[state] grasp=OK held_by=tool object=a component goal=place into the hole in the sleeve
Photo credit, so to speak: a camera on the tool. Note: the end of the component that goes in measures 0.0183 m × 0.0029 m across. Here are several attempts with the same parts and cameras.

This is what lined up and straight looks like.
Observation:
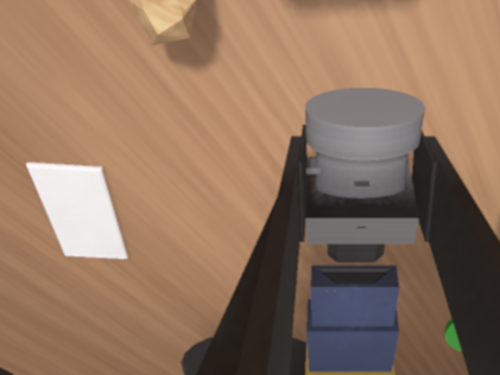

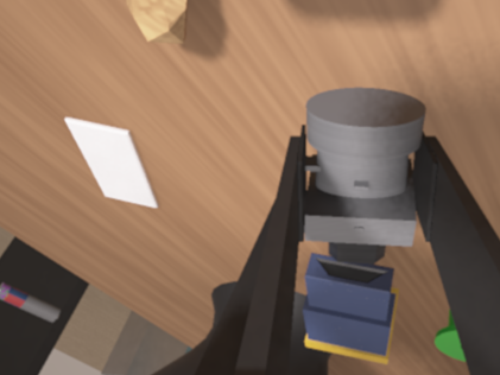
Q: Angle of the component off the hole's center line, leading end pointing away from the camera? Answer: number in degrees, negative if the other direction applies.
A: -9
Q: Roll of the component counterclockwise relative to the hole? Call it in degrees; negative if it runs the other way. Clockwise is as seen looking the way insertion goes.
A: 9
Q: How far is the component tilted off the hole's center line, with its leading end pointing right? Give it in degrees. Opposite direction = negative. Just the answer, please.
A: -2
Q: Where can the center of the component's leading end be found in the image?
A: x=356, y=259
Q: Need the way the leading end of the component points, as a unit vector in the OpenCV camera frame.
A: [0.00, 0.73, 0.68]
